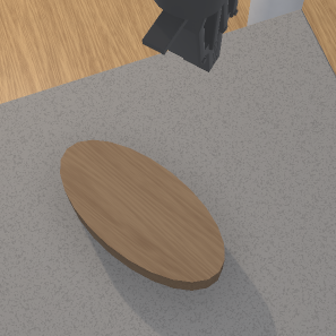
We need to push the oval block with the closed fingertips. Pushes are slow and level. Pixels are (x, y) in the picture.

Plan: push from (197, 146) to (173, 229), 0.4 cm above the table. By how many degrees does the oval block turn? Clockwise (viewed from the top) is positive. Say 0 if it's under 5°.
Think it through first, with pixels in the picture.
In the picture, it goes mostly down.
The center of mass is at (141, 213). Projected to the push's height, it's at (142, 218).
The push's line passes right of the center of mass.
Pushing down, right of the center of mass, turns it clockwise.
Answer: 30
